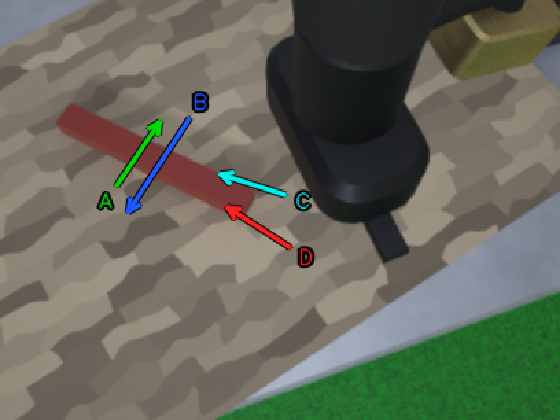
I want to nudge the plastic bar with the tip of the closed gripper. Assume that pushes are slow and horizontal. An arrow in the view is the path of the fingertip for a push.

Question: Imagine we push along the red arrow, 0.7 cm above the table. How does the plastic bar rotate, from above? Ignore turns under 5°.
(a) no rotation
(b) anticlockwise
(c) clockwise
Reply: a
